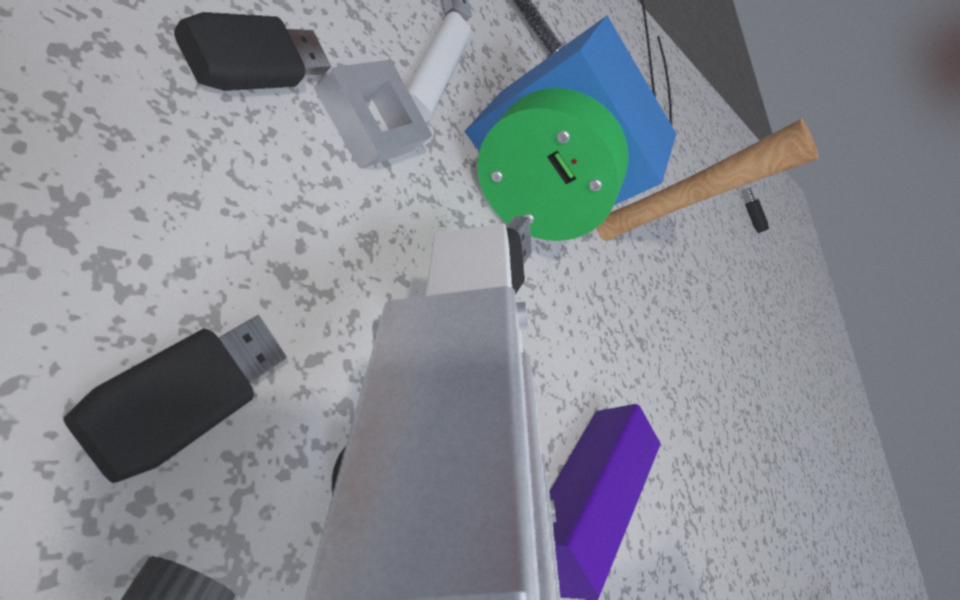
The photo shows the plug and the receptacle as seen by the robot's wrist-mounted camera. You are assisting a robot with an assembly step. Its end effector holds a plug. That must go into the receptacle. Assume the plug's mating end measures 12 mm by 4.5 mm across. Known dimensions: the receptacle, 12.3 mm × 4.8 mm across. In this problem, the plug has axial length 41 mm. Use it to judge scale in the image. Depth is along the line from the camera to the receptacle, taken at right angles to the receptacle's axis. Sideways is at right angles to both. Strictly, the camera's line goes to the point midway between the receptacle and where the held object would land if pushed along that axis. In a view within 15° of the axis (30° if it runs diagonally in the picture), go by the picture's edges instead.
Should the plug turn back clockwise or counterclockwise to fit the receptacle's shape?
counterclockwise

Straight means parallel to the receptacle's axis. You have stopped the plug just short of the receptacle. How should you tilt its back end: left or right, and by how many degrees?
Right, 4°

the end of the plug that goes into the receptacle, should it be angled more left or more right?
left

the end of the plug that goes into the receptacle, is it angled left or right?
right
